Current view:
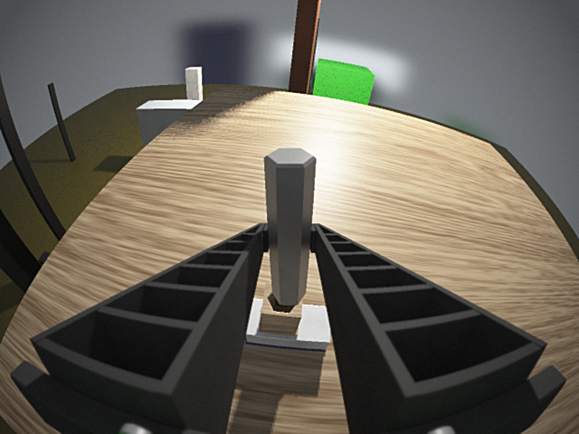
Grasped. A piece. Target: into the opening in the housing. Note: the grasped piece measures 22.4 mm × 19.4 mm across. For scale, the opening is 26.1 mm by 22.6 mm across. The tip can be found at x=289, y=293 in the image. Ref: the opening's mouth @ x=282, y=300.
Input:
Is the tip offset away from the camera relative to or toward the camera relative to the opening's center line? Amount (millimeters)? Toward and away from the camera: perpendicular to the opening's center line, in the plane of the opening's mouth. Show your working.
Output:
Tip at x=289, y=293, opening at x=282, y=300
Gap along the axis ≈ 42.5 mm
Pushed straight in, it lands at x=284, y=318
Its miss has a component of 17.8 px toward the camera
Scale that way ≈ 1.07 px/mm
Offset = 17.8 / 1.07 = 16.6 mm
Answer: toward, 16.6 mm

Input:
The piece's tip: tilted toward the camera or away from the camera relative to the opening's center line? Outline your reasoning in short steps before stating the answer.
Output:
Tip at x=289, y=293
50 mm back along its center line: x=289, y=238
If it were straight, that would be at x=298, y=246
The difference has a component of 7.5 px away from the camera
At about 1.46 px/mm, that's 7.5 / 1.46 = 5.1 mm
Its tail end leans asin(5.1 / 50) = 6° that way, so its tip points toward the camera
Answer: toward

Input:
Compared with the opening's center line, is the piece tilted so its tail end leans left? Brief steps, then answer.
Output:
Tip at x=289, y=293
50 mm back along its center line: x=289, y=238
If it were straight, that would be at x=298, y=246
The difference has a component of 9.9 px left
At about 1.94 px/mm, that's 9.9 / 1.94 = 5.1 mm
Its tail end leans asin(5.1 / 50) = 6° that way, so its tip points right
Answer: yes

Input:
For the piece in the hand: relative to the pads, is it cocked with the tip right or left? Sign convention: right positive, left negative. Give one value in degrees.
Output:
0
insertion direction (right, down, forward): [-0.09, 0.72, 0.69]
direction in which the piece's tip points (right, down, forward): [-0.01, 0.80, 0.60]
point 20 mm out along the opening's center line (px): x=284, y=288
